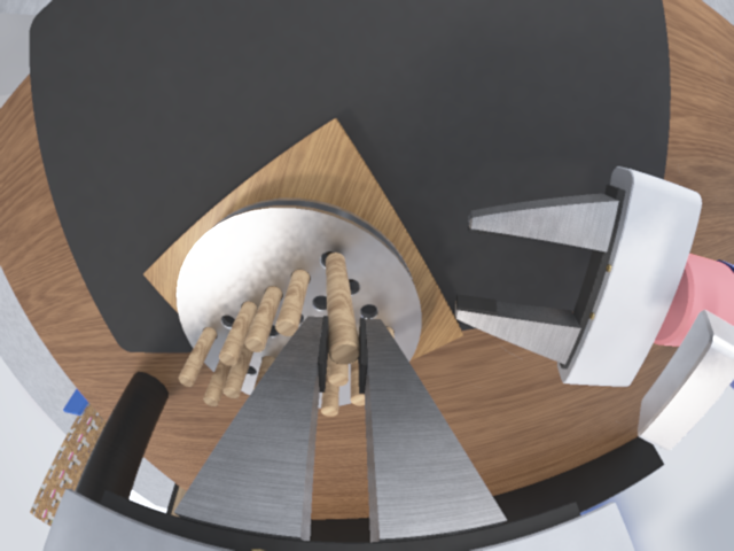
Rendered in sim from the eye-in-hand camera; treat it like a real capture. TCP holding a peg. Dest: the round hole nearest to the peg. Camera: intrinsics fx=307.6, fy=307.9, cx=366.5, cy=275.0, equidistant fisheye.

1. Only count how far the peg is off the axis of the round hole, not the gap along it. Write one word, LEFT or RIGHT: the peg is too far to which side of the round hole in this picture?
RIGHT
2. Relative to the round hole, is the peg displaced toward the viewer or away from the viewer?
Toward the viewer
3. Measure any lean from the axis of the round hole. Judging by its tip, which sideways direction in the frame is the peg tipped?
Left
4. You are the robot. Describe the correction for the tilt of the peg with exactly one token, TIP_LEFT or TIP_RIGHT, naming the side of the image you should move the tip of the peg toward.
TIP_RIGHT
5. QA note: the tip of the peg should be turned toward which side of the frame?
Right
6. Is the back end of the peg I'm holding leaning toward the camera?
Yes.
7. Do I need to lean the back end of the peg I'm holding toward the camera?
No.
